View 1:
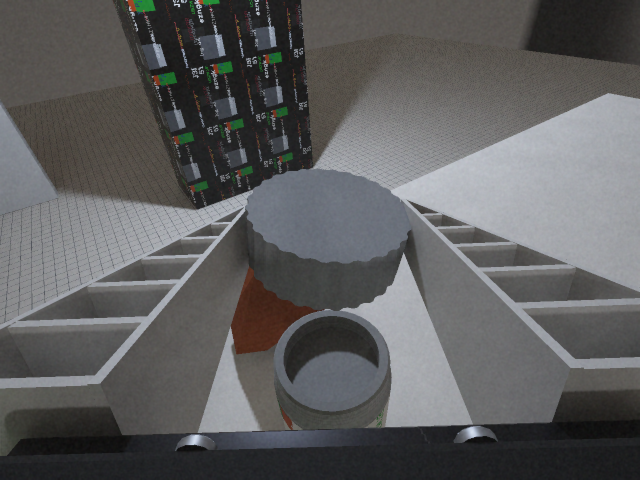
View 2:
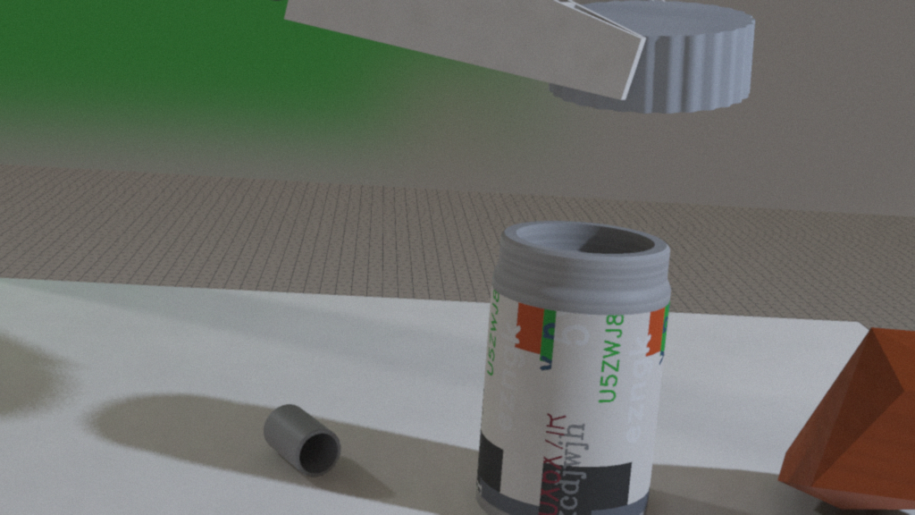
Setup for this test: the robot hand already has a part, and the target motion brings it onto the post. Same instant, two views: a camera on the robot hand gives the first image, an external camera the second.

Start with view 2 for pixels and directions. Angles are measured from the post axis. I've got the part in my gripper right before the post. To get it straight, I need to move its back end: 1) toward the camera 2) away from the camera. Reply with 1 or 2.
2

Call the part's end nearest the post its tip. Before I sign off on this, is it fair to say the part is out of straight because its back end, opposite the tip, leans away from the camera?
No

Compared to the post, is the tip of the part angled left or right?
Right.

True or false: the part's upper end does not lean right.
true

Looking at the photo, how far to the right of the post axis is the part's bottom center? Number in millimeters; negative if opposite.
15

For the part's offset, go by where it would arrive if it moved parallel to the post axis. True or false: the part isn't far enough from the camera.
True

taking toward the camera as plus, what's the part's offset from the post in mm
+5 mm

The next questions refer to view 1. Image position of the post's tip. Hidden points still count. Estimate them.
(331, 354)

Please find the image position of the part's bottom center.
(323, 252)

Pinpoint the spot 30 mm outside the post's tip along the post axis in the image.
(328, 312)

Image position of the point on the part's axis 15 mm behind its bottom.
(327, 222)

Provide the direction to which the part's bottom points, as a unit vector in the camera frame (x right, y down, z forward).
[-0.10, 0.78, 0.62]

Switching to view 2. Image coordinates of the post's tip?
(585, 237)

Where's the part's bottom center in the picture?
(648, 89)

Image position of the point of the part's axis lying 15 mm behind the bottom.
(650, 39)

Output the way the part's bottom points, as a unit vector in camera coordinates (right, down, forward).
[0.01, 0.94, 0.35]

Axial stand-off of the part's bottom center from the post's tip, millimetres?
49 mm

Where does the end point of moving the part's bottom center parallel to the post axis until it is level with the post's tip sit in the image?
(632, 245)

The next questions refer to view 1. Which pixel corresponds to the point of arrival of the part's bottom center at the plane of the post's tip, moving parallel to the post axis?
(327, 326)

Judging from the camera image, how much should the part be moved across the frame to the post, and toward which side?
1 mm toward the right

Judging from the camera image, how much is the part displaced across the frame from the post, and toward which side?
1 mm toward the left
